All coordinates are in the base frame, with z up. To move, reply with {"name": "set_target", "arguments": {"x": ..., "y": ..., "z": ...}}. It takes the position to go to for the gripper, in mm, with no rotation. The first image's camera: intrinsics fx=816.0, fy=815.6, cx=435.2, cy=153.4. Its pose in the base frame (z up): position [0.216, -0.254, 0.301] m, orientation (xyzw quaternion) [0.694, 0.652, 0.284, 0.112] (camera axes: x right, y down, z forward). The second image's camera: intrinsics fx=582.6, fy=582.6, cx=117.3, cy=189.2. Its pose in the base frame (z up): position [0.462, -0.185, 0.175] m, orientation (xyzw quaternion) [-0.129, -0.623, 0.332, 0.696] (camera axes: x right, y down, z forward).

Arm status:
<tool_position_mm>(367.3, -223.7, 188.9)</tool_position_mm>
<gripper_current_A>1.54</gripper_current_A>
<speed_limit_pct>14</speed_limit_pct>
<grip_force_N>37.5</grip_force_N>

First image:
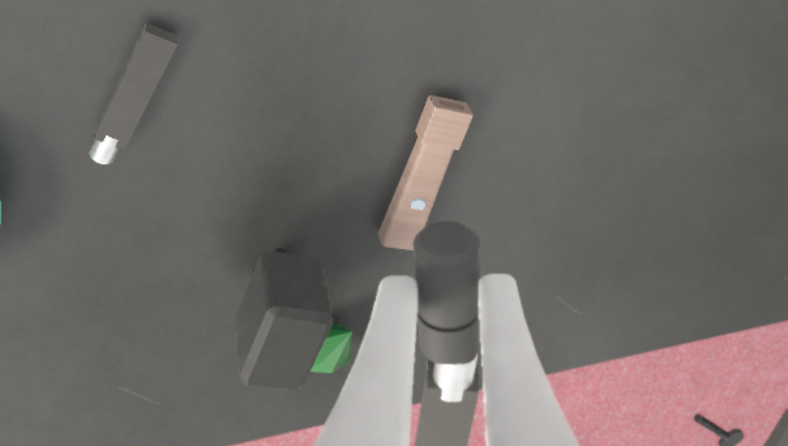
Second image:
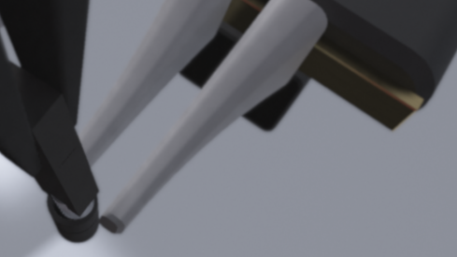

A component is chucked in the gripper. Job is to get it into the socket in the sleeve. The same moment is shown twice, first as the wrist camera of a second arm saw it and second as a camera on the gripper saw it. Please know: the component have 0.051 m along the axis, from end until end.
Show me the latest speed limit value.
14%
